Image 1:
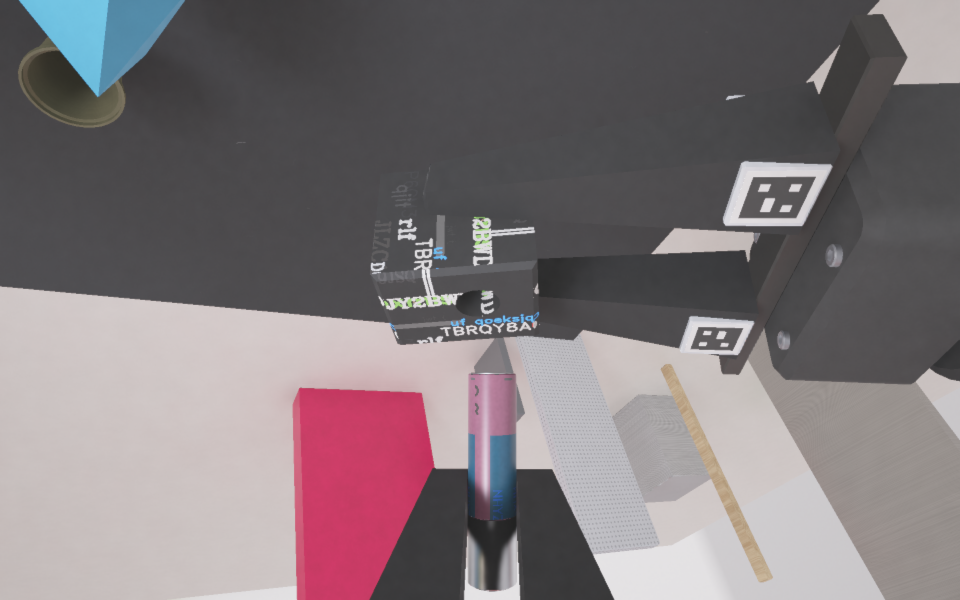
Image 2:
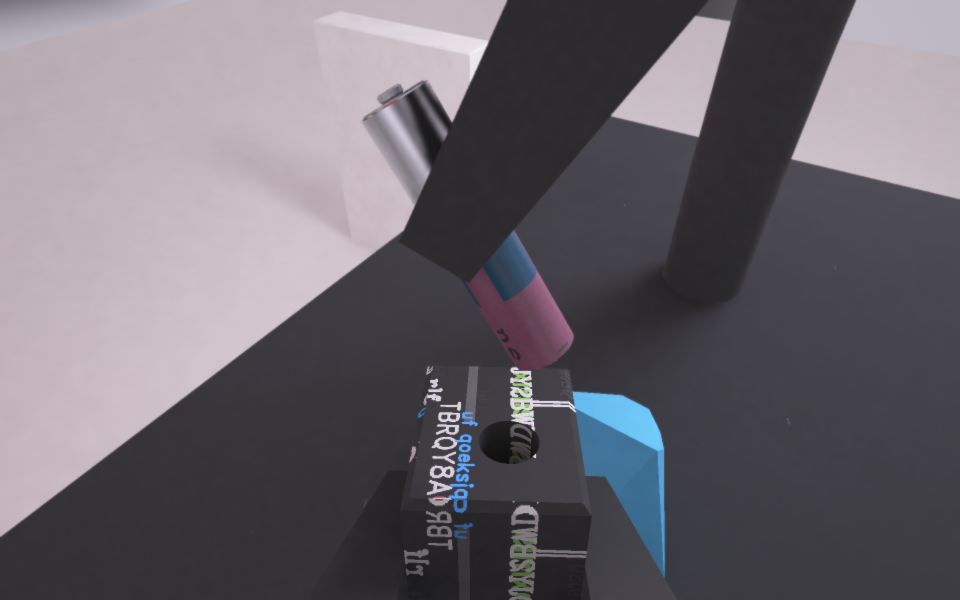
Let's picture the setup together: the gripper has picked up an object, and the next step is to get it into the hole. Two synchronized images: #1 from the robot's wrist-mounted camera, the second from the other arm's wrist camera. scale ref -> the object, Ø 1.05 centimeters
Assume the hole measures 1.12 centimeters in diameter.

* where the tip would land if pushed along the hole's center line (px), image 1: (488, 290)
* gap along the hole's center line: 22.6 mm
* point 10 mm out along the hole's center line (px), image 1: (478, 337)
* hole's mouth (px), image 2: (509, 441)
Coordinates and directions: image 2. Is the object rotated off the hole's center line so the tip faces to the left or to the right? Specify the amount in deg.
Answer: 30° right
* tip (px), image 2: (544, 350)
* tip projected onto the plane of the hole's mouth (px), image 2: (537, 454)
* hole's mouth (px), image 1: (477, 303)
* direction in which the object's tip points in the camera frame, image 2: [0.50, 0.79, 0.35]
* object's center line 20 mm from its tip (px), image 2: (482, 247)
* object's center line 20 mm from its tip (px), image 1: (492, 466)
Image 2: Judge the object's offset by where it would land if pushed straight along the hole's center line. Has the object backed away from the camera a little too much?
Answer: No
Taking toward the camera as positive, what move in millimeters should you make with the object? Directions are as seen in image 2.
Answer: -2.9 mm
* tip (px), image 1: (492, 372)
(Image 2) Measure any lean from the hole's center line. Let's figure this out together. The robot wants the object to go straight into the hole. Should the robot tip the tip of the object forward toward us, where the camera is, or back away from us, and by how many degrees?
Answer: Back away from us, 3 degrees.
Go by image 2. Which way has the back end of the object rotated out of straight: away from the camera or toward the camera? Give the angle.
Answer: Away from the camera, 3°
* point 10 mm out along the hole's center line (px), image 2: (510, 398)
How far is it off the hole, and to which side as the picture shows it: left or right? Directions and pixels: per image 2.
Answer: 5.3 mm to the right
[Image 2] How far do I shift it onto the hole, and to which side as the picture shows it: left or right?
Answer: 5.3 mm to the left
